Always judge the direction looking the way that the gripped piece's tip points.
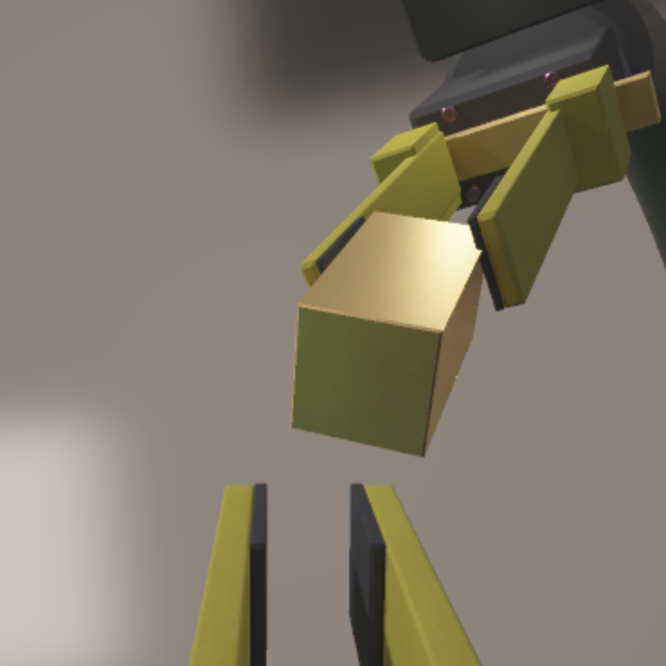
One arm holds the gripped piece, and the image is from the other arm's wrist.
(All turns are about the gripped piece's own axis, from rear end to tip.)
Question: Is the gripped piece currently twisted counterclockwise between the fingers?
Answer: yes
